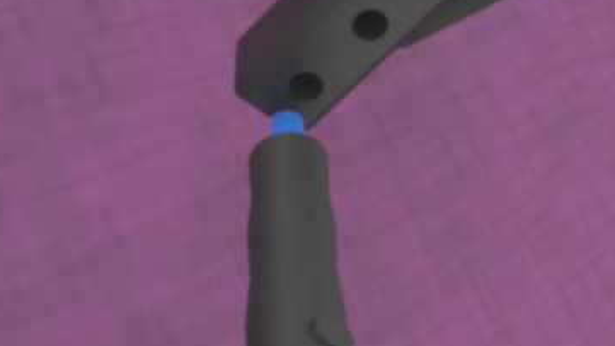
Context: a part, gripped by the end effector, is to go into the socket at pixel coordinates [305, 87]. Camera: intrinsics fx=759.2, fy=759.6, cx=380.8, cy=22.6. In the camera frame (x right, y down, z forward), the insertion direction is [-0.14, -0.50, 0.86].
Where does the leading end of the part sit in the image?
[286, 123]
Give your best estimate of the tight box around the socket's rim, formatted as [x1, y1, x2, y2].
[287, 72, 323, 101]
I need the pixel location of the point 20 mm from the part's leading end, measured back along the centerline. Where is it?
[290, 204]
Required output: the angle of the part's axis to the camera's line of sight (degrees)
37
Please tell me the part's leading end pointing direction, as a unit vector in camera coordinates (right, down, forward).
[-0.14, -0.50, 0.86]
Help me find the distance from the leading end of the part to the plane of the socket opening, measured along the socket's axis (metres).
0.0025
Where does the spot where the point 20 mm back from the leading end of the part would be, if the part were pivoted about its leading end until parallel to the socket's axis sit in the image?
[290, 204]
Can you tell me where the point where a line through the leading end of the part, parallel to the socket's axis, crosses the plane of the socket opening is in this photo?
[286, 115]
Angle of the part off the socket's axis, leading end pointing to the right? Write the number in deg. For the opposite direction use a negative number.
0
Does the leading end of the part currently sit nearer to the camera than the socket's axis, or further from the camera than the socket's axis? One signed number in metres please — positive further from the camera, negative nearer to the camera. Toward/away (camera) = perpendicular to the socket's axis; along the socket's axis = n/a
+0.0057
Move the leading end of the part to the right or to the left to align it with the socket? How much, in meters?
0.0038 m right
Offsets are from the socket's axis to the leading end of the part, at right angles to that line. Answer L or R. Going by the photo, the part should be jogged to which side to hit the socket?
R
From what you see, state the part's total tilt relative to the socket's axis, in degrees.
0
